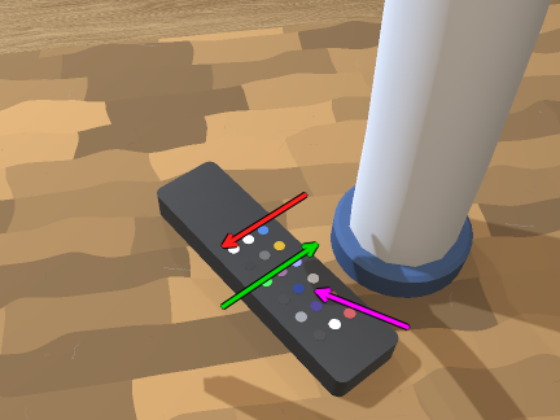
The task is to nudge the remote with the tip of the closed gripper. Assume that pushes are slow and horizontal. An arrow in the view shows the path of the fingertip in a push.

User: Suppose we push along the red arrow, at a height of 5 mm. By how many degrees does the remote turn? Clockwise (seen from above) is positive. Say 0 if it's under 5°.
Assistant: -23
